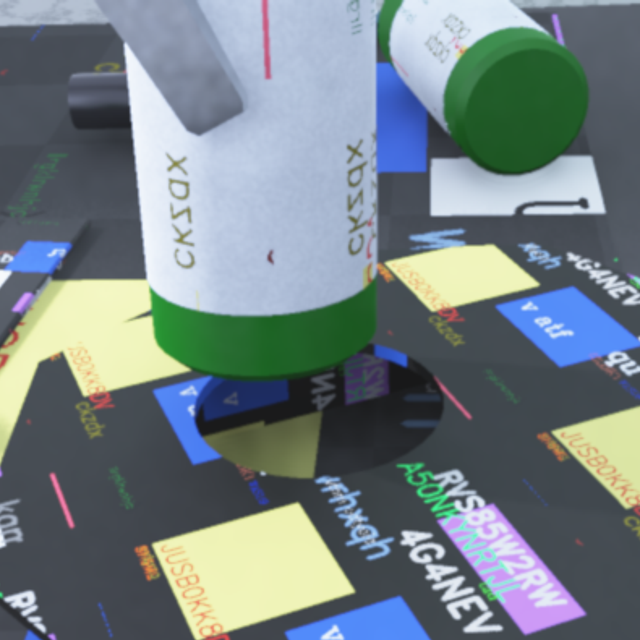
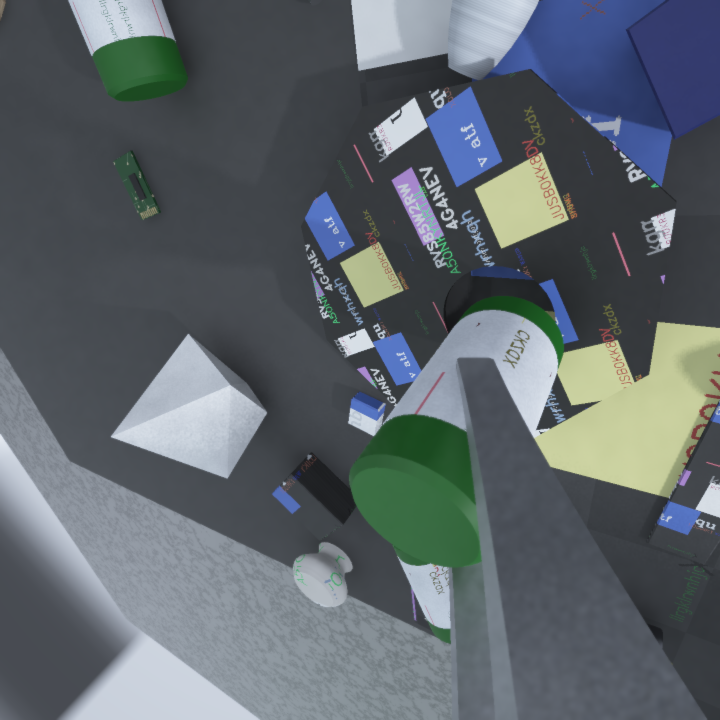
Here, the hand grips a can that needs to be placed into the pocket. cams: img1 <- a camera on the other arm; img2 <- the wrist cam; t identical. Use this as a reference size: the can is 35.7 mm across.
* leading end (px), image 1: [266, 337]
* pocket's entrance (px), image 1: [318, 403]
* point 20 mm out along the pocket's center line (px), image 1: [311, 296]
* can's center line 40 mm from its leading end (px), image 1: [253, 87]
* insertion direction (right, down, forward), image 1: [0.04, 0.82, 0.57]
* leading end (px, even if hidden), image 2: [509, 339]
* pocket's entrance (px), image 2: [495, 319]
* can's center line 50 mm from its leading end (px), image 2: [456, 435]
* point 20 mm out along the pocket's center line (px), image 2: [479, 343]
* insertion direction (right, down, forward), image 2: [0.51, -0.47, 0.72]
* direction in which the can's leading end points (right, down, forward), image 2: [0.51, -0.55, 0.66]
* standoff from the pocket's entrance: 11.9 mm
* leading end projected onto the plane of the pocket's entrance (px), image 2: [517, 325]
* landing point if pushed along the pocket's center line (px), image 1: [271, 399]

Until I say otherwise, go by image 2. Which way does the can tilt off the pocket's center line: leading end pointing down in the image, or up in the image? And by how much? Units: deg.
up, 5°

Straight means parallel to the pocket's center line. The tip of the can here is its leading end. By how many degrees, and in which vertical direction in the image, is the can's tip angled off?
5° up

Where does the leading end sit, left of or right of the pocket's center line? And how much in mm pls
right, 8.1 mm

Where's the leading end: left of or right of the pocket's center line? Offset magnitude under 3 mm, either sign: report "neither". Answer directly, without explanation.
right

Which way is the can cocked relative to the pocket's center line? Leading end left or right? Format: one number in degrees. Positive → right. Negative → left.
0

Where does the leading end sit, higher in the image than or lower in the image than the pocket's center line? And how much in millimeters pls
lower, 0.1 mm

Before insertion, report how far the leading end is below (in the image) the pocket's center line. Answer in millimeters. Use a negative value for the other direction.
0.1
